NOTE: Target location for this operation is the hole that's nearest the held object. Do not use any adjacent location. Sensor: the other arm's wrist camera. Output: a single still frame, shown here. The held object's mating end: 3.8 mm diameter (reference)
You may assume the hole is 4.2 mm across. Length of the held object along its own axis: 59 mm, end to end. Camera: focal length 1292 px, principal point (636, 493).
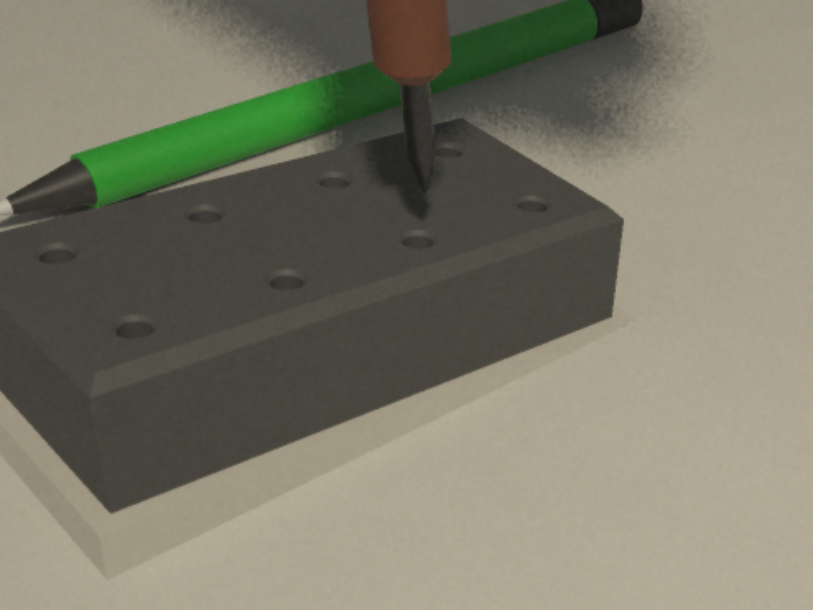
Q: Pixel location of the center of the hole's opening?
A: (418, 239)
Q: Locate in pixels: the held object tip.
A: (424, 192)
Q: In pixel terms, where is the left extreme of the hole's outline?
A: (402, 238)
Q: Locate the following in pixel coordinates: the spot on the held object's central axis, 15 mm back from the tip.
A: (414, 88)
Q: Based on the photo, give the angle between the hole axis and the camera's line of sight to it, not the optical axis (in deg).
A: 61
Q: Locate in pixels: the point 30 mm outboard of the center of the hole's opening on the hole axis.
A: (420, 23)
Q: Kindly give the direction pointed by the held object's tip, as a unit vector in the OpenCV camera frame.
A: [-0.03, 0.72, 0.70]
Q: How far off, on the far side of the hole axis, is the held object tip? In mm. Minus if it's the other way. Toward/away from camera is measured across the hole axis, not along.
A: -0.2
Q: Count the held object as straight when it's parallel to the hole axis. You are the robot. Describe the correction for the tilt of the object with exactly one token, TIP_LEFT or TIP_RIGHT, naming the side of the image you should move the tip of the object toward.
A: TIP_LEFT
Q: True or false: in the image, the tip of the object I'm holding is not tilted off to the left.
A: True
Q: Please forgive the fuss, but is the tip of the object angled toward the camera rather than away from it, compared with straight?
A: No
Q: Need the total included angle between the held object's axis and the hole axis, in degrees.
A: 7
